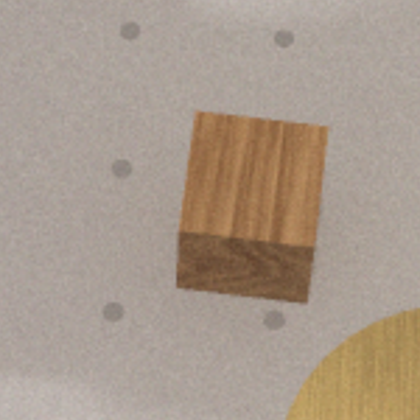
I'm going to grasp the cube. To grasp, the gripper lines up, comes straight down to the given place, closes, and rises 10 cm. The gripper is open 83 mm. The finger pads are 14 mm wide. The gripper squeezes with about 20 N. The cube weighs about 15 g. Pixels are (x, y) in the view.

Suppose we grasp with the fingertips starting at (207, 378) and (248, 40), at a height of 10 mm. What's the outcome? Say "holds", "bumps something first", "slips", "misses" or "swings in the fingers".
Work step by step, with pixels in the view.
Way in: clear.
The fingers overlap it by 19 mm from their tips.
Width at the pads: 28 mm
Once gripped, the pads press on it head-on.
Weight: about 15 g
Center of mass: (251, 208), 5 mm horizontally from the middle of where it's gripped
The pads can hold that.
Answer: holds
